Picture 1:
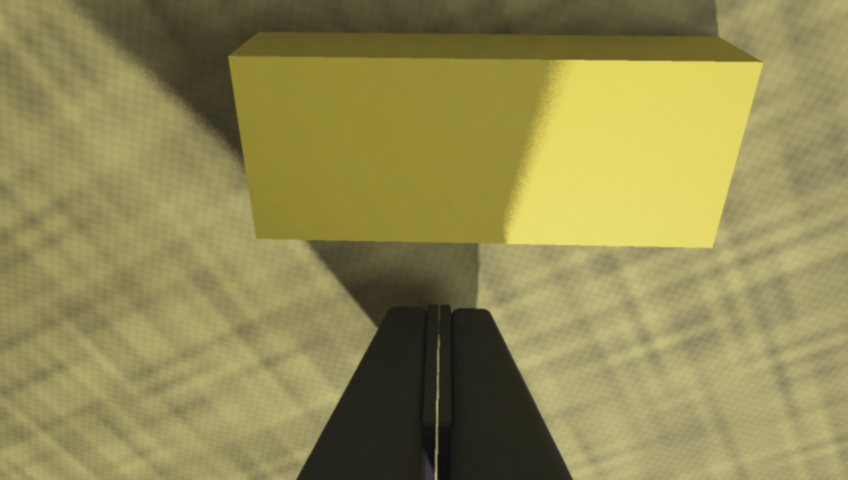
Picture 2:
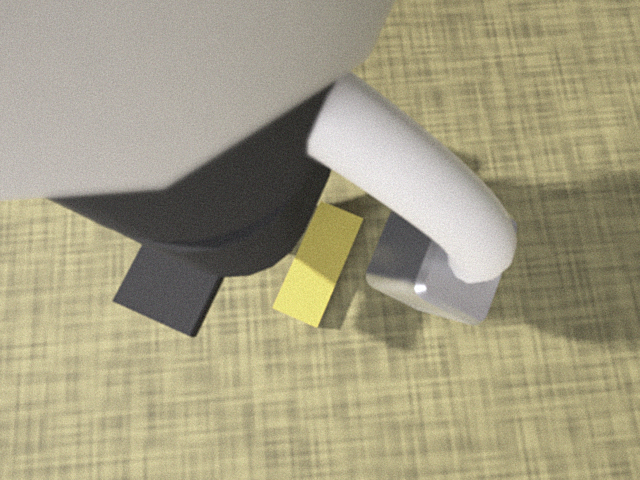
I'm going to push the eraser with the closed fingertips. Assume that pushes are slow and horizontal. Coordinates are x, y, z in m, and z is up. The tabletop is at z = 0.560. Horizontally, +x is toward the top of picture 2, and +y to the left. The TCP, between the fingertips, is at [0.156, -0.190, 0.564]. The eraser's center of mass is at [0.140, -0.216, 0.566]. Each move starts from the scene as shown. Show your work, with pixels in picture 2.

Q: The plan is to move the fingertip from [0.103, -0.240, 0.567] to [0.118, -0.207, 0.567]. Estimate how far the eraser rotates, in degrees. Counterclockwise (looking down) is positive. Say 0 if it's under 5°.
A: Center of mass: [318, 264]
Path: [376, 351] to [296, 315]
Looking along the push, its line passes 0.024 m left of the center of mass.
Pushing on the left turns it clockwise.
Answer: -28

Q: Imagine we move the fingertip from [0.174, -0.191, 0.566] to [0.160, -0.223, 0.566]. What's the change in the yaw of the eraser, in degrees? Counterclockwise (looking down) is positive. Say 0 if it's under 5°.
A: Center of mass: [318, 264]
Path: [263, 189] to [334, 219]
Looking along the push, its line passes 0.021 m left of the center of mass.
Pushing on the left turns it clockwise.
Answer: -26

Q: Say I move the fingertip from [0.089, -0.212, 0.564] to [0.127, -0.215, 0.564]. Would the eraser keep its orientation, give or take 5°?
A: Center of mass: [318, 264]
Path: [308, 384] to [316, 294]
The line of the push goes through the center of mass.
That leaves almost no lever to turn it.
Answer: Yes

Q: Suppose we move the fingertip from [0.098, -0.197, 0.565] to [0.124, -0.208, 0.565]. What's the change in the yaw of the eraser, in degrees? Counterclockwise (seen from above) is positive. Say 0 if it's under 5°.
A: Center of mass: [318, 264]
Path: [273, 364] to [301, 301]
The line of the push goes through the center of mass.
That leaves almost no lever to turn it.
Answer: 0

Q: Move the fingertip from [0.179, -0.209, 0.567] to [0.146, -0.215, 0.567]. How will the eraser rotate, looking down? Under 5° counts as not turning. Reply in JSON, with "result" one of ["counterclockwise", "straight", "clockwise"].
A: Center of mass: [318, 264]
Path: [303, 177] to [316, 250]
The line of the push goes through the center of mass.
The fingertip meets that side 57° from head-on, so it slides along it, and the force ends up left of the center of mass.
That turns it clockwise.
Answer: {"result": "clockwise"}

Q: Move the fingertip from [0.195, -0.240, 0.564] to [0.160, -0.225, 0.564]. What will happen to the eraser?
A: Center of mass: [318, 264]
Path: [369, 147] to [338, 219]
The line of the push goes through the center of mass.
That leaves almost no lever to turn it.
Answer: It slides along with almost no turn.

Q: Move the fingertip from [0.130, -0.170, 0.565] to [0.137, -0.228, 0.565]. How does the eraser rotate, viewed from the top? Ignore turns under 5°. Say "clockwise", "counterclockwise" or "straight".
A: Center of mass: [318, 264]
Path: [211, 286] to [346, 270]
Looking along the push, its line passes 0.004 m right of the center of mass.
The fingertip meets that side 30° from head-on, so it slides along it, and the force ends up right of the center of mass.
That turns it counterclockwise.
Answer: counterclockwise
